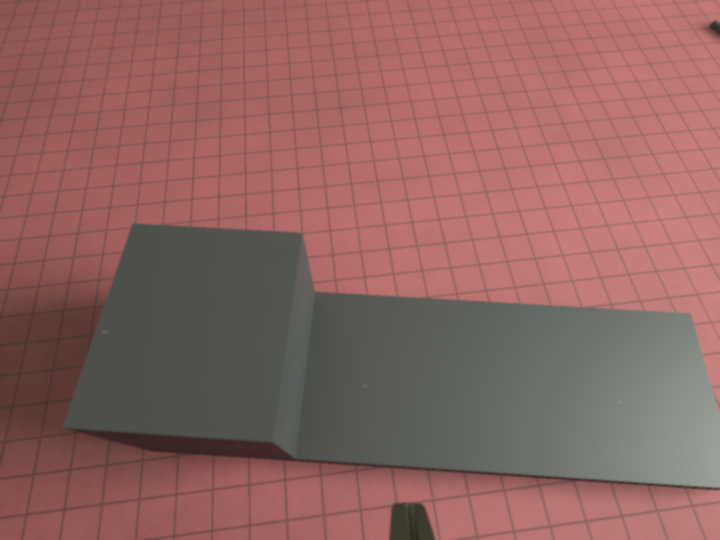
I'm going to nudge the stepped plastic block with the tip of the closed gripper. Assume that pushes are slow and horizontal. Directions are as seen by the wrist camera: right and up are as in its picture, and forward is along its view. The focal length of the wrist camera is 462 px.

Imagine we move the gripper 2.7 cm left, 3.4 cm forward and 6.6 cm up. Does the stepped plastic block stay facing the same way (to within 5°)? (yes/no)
yes

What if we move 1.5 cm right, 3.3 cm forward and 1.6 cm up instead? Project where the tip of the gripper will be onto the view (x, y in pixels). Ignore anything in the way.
(449, 393)

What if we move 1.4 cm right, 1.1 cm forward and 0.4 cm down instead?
(460, 501)

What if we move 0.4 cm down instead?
(407, 527)

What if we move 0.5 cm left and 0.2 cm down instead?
(383, 517)

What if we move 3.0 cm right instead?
(549, 509)
